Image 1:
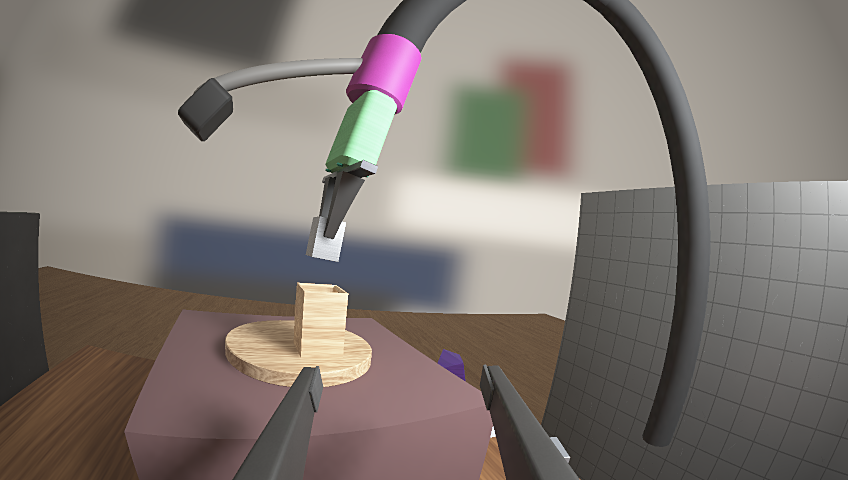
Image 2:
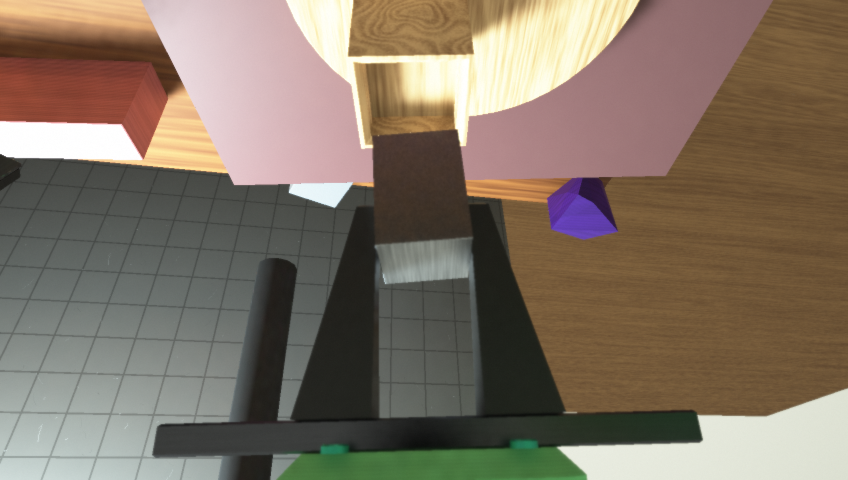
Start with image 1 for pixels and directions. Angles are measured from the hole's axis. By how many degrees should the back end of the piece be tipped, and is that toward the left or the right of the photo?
5°, toward the left.
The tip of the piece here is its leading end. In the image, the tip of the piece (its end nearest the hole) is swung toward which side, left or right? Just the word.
left
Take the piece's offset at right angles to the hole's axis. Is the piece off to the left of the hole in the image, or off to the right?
It's off to the left.
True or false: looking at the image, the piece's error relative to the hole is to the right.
False
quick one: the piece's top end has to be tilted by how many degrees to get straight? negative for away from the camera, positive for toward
+4°
